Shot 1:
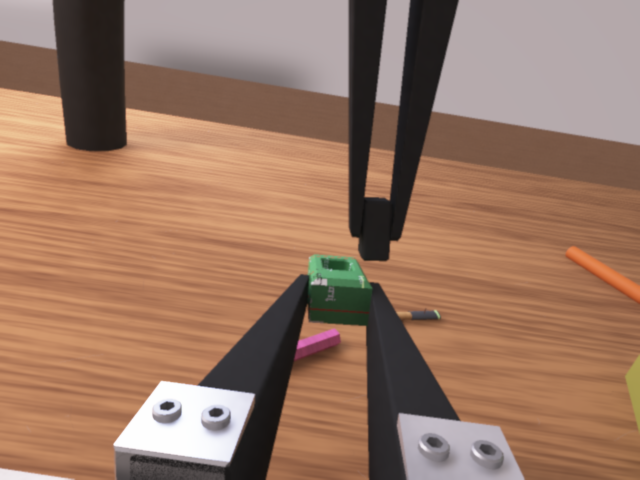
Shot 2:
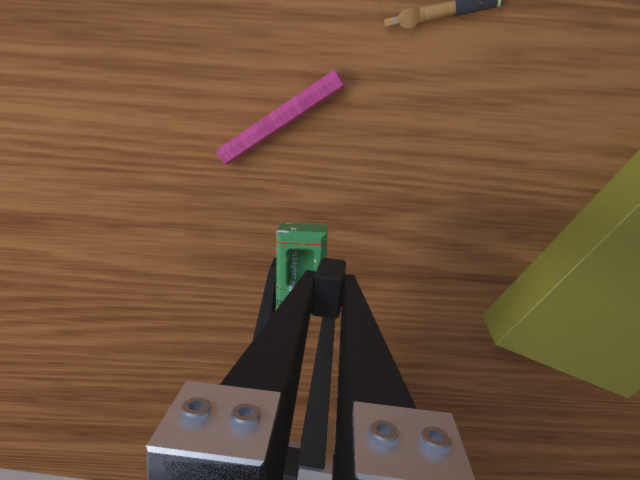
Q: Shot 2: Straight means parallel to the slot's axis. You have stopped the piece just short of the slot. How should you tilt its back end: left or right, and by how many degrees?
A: Right, 3°

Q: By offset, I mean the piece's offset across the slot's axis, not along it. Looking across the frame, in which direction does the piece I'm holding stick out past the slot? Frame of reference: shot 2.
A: To the right.
